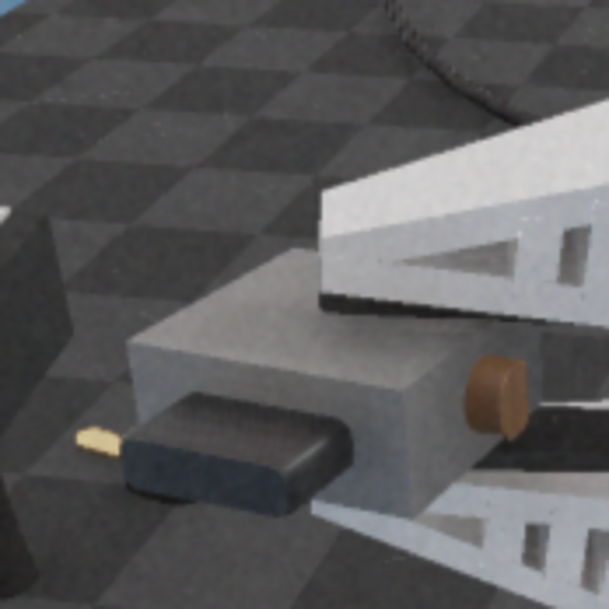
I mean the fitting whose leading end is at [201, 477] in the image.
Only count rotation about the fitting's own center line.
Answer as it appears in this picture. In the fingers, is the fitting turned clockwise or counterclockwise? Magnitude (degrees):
10.8° counterclockwise
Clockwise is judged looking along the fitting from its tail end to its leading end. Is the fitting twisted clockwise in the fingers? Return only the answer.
Yes
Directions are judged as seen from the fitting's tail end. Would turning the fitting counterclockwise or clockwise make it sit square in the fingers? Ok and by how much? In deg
10.8° counterclockwise
